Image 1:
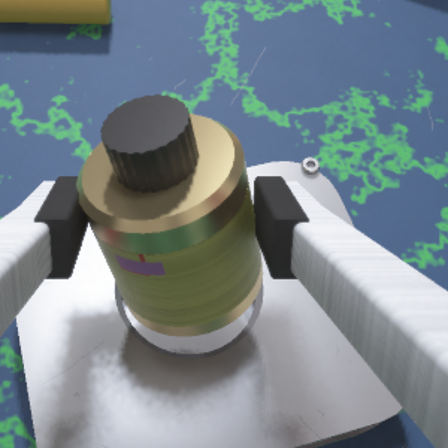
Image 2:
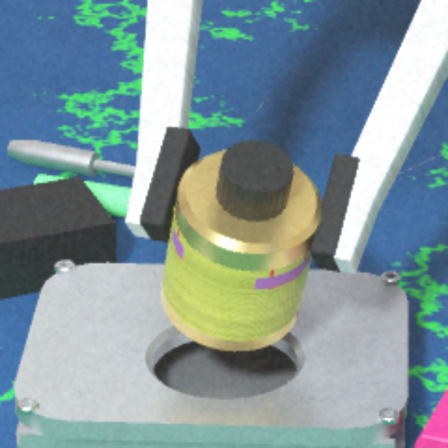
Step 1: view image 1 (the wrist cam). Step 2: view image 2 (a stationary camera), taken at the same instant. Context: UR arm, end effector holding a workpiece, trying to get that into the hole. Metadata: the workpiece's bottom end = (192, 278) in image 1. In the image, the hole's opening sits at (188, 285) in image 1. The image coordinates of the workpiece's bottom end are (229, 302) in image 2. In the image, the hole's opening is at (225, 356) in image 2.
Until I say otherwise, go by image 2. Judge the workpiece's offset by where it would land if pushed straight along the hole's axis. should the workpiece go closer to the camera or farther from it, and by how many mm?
closer to the camera, 4.4 mm
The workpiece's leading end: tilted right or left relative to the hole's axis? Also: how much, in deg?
Left, 7°
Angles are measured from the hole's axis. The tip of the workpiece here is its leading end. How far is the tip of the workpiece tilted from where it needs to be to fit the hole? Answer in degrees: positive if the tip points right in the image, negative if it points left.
-7°
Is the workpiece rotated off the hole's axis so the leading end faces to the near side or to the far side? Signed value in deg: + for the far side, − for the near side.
+18
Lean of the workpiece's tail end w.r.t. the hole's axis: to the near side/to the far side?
Near side
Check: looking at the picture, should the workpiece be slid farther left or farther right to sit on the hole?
Farther left
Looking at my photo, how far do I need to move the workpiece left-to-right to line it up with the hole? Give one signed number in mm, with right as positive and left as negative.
-1.1 mm
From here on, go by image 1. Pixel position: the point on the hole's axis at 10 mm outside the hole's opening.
(190, 272)
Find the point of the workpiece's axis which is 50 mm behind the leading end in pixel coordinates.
(152, 149)
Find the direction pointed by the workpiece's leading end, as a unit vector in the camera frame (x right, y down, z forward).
[0.22, 0.68, 0.70]
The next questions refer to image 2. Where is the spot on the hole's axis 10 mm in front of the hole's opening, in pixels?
(225, 327)
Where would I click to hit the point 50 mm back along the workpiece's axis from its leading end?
(253, 185)
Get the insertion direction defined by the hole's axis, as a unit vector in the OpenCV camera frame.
[-0.08, 0.89, 0.45]
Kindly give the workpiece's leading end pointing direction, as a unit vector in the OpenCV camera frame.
[-0.24, 0.70, 0.68]
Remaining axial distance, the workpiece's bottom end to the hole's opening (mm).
15.9 mm
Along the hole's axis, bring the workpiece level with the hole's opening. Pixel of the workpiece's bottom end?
(229, 348)
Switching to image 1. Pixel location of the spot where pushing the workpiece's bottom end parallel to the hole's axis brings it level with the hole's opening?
(190, 298)
